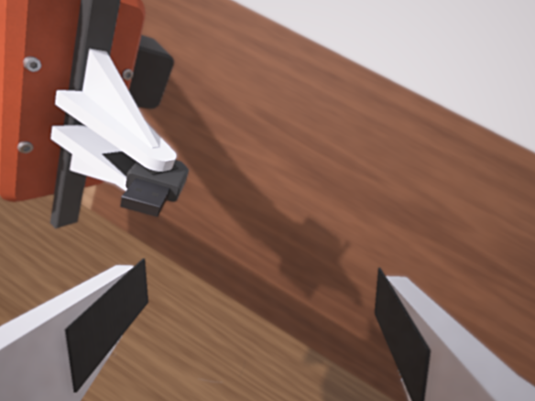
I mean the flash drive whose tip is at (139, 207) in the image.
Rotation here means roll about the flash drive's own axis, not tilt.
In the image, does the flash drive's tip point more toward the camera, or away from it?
Toward

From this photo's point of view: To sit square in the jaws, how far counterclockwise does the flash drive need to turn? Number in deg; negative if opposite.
-5

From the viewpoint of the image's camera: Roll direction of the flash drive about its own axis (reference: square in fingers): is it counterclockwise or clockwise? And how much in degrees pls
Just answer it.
Counterclockwise, 5 deg

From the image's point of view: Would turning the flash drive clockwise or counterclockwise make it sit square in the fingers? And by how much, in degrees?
Clockwise, 5 deg

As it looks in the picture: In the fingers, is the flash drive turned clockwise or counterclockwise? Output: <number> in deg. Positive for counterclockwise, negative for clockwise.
5
